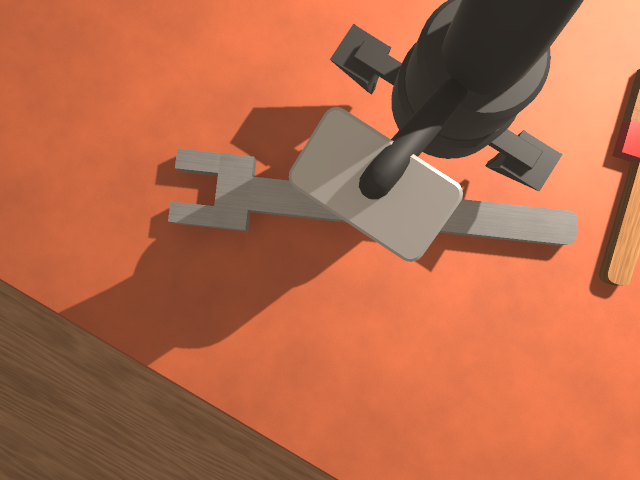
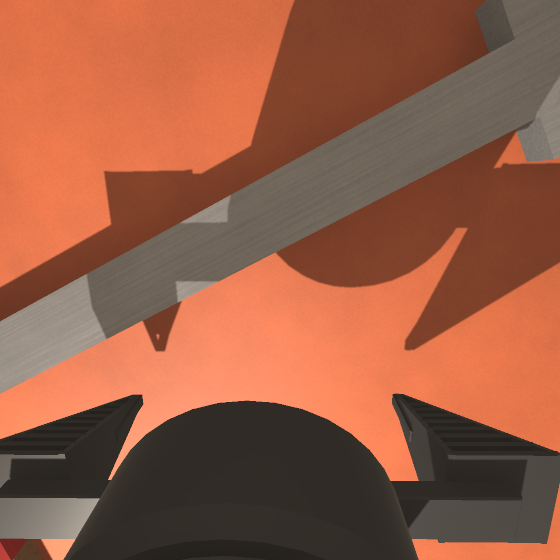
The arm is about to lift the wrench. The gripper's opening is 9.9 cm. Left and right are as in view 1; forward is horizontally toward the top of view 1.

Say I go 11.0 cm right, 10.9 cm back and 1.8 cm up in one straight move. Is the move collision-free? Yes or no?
Yes
